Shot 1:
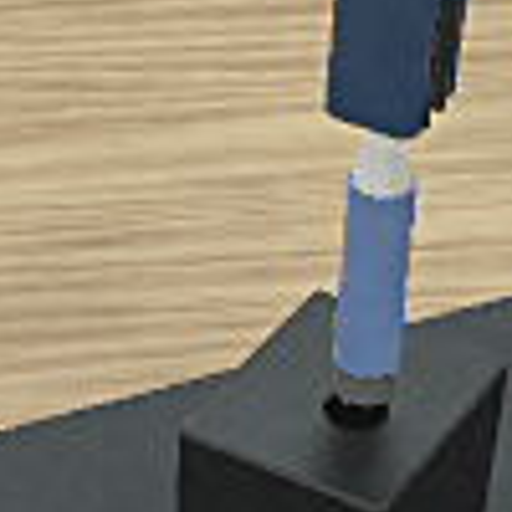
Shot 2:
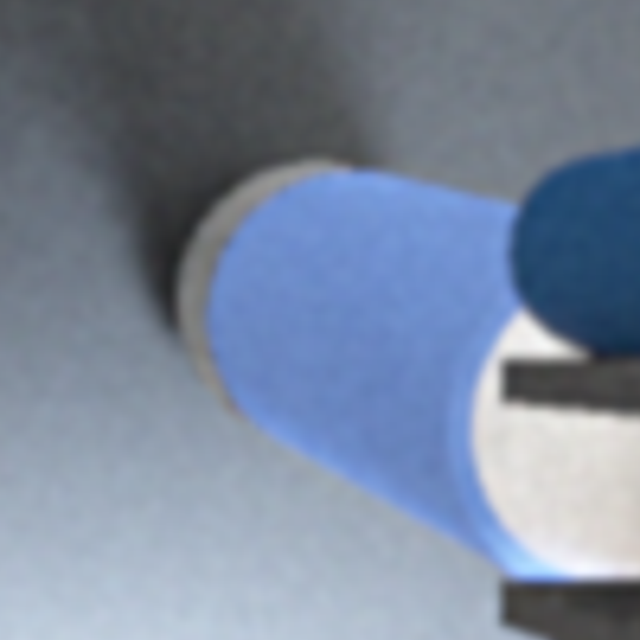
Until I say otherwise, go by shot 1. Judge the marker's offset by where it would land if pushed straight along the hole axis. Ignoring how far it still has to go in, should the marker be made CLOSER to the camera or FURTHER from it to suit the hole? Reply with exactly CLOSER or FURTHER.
FURTHER

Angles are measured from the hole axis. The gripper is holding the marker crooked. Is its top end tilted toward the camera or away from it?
away

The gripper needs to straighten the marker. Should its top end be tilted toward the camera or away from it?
toward

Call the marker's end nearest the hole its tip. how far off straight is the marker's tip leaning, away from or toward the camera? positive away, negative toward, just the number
-4°

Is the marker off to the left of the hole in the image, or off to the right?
It's off to the right.
